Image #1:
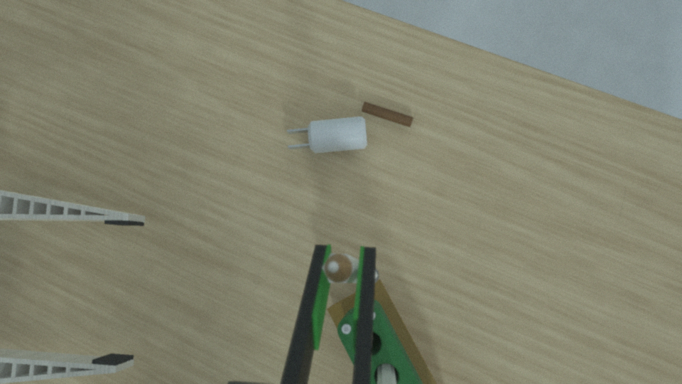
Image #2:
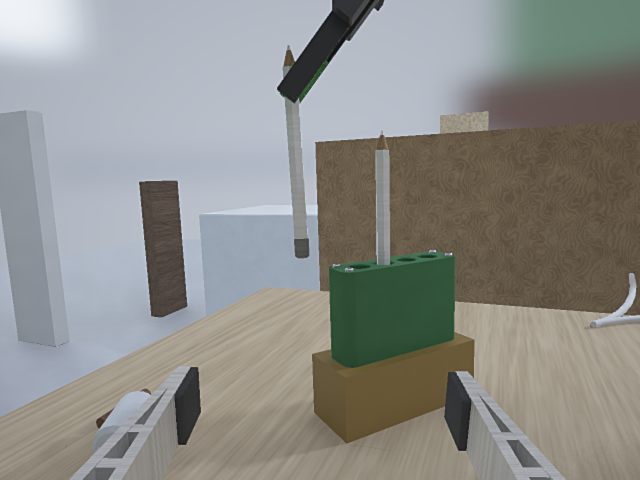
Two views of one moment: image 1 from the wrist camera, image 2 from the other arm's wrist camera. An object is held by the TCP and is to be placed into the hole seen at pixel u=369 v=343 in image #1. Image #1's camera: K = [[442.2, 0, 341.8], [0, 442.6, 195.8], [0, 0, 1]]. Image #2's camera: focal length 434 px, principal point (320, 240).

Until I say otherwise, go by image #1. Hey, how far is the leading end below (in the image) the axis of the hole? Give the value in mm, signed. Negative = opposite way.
-35.6
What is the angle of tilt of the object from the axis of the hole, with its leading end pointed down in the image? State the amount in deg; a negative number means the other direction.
1
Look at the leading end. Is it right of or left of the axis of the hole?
right
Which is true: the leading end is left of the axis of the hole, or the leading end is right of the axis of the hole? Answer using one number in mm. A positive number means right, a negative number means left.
1.2
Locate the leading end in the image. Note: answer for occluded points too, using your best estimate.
(370, 275)
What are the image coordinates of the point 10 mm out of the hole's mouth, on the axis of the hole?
(368, 346)
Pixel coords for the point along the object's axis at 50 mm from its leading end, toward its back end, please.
(360, 273)
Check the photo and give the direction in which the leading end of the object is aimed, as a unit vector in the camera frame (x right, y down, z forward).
[0.14, 0.19, 0.97]
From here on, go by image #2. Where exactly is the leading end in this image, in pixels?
(302, 257)
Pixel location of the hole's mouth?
(359, 266)
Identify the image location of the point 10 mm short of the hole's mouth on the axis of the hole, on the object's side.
(359, 250)
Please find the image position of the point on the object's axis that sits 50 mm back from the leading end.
(297, 176)
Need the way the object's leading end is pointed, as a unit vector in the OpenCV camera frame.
[0.06, 0.98, 0.20]
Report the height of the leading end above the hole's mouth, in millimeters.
7.0 mm
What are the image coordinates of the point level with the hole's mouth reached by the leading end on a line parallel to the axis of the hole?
(302, 268)
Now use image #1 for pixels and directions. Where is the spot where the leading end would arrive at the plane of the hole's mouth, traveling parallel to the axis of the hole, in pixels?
(370, 275)
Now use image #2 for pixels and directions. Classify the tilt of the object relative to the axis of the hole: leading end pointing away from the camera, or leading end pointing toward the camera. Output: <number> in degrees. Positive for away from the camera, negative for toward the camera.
3
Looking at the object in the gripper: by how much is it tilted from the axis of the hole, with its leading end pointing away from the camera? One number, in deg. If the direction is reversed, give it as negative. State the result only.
3
